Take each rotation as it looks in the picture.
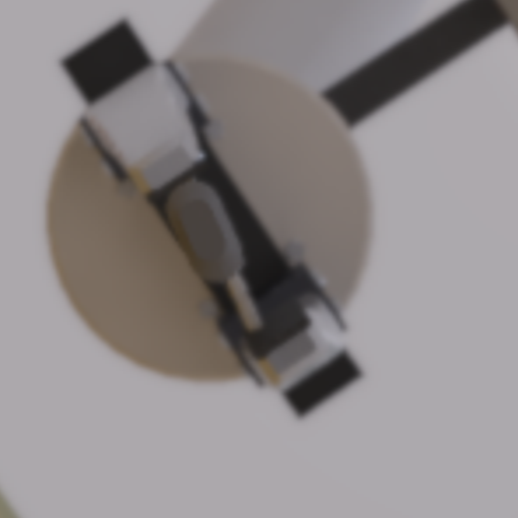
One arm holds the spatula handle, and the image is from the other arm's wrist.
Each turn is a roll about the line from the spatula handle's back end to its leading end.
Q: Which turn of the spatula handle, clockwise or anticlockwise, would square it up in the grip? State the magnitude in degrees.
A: anticlockwise, 9°
